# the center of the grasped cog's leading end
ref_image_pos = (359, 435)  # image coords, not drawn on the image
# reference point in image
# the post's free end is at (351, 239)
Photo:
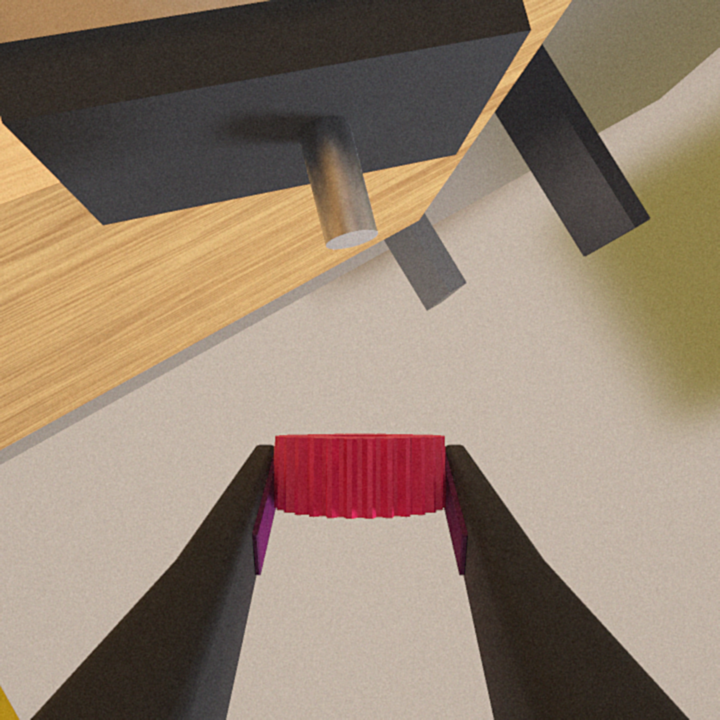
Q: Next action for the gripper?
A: Swing the grasped cog's rear end 14 deg right, pivoting on its leading end. Move the grasped cog 10.1 mm right and 4.3 mm away from the camera. Then guide it straight on.

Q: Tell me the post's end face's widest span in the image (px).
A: 54

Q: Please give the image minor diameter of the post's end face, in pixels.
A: 14

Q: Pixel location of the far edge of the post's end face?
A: (352, 246)

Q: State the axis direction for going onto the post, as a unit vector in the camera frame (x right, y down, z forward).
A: [-0.24, -0.97, 0.07]

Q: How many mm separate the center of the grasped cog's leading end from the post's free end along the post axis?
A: 49.3 mm

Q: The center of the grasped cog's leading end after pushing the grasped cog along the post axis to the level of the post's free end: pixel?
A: (312, 245)
